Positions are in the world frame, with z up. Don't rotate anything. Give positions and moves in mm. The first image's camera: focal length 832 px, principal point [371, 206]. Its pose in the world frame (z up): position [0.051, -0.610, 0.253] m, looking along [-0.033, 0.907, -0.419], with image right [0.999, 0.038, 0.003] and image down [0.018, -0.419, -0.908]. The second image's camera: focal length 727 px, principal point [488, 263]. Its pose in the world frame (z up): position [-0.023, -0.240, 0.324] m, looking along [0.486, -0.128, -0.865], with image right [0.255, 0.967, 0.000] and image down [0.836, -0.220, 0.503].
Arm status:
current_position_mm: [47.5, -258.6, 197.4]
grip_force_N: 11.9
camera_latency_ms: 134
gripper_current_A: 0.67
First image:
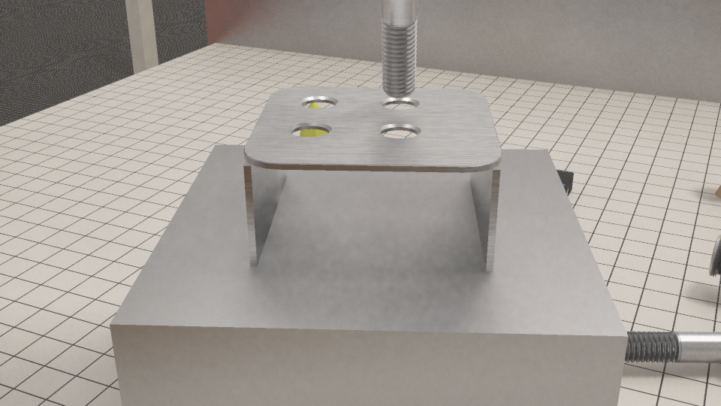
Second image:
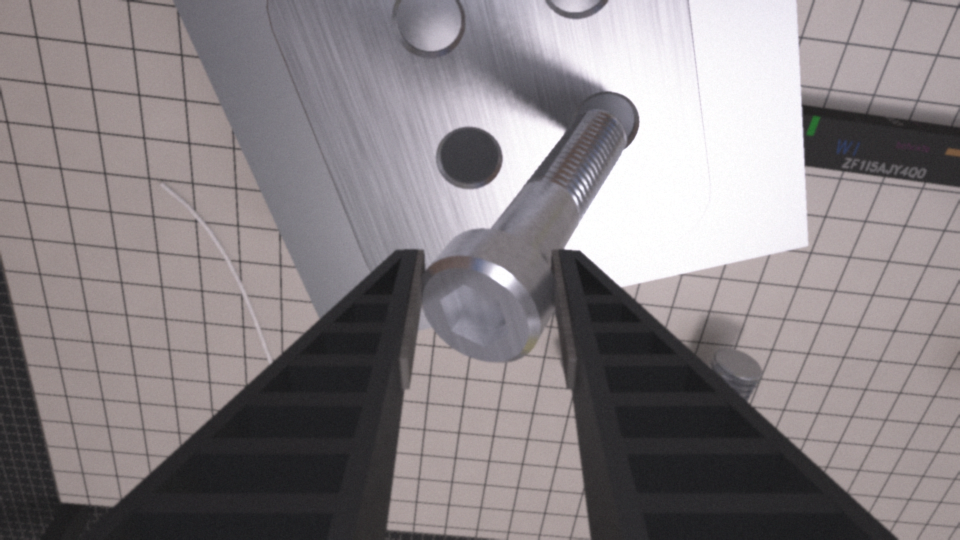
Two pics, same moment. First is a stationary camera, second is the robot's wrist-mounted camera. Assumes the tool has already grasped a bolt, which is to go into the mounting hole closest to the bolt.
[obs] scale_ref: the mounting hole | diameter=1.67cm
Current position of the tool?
[47.5, -258.6, 197.4]
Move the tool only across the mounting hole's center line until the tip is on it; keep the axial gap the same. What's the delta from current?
[0.6, 2.9, 0.0]
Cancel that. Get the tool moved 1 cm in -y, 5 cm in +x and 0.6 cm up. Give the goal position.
[97.5, -268.6, 203.4]
